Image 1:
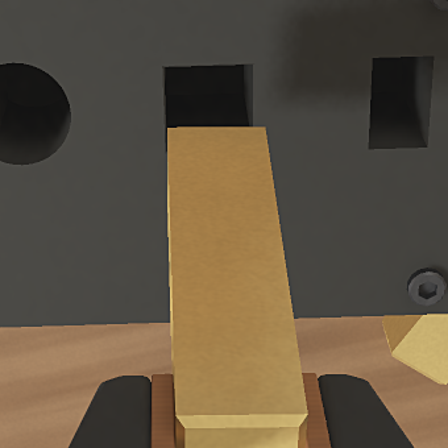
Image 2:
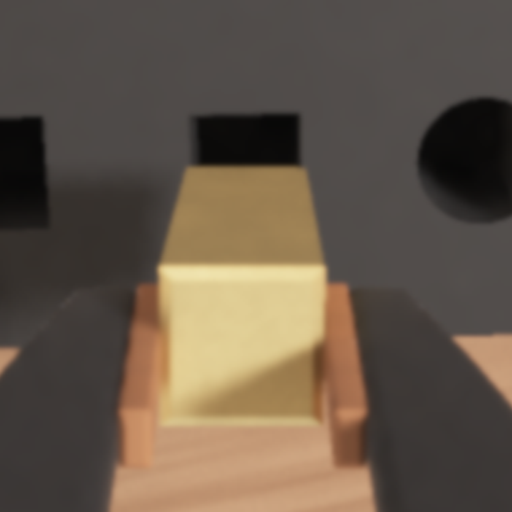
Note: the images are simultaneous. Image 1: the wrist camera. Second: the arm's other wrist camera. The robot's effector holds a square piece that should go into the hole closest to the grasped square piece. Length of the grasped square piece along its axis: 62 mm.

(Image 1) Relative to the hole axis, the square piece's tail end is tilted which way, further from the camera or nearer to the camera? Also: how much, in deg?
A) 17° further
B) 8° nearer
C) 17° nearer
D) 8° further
D
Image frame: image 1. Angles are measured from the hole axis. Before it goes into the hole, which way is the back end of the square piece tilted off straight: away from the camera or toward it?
The back end is tilted 8° away from the camera.
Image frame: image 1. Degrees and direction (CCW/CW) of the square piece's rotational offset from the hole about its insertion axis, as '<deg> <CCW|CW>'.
2 CW
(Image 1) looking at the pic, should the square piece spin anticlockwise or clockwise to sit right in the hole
anticlockwise
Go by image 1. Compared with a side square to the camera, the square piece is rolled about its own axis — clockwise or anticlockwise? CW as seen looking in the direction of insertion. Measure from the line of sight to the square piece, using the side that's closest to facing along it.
Clockwise
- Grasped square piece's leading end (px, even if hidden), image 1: (215, 167)
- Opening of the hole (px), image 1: (209, 109)
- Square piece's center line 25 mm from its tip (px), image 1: (223, 267)
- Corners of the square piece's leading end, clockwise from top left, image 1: (173, 130), (257, 129), (254, 202), (174, 203)
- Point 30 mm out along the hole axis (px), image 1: (216, 184)
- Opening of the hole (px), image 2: (245, 167)
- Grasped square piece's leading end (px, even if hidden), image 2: (246, 224)
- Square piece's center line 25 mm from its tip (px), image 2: (244, 265)
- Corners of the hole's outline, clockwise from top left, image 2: (189, 116), (298, 113), (300, 218), (193, 221)
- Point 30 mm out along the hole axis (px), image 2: (246, 239)
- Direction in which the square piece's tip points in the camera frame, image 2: [0.01, -0.20, 0.98]
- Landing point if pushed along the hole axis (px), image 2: (245, 168)
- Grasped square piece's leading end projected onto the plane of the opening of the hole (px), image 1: (209, 108)
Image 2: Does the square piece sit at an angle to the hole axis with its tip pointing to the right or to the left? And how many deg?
0°
